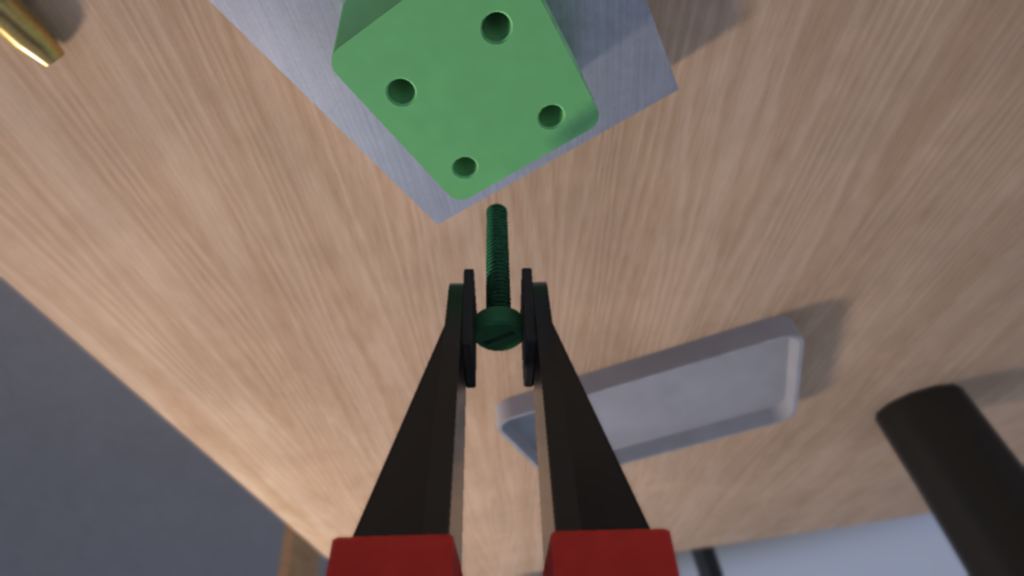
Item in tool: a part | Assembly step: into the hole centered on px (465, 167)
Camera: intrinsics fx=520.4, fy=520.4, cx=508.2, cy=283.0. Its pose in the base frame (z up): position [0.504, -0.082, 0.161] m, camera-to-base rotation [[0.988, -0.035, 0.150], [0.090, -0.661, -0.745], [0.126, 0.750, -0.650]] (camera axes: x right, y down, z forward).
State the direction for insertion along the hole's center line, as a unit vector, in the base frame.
[0.00, 0.00, -1.00]

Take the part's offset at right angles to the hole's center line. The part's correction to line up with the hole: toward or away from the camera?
Toward

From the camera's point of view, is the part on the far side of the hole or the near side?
The far side

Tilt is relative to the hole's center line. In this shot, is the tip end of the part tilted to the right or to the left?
It's tilted to the right.

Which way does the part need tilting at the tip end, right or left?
Left

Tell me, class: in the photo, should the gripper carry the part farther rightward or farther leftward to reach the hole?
It should carry it farther leftward.

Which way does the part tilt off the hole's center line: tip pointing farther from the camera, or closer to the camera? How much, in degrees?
farther, 1°

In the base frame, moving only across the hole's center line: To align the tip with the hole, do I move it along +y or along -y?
+y
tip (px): (496, 211)
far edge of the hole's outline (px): (466, 177)
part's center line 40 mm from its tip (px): (498, 327)
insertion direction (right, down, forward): [-0.13, -0.75, 0.65]
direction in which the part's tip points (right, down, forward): [-0.03, -0.75, 0.66]
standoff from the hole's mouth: 11.2 mm
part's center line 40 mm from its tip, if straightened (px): (516, 327)
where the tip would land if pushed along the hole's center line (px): (492, 185)
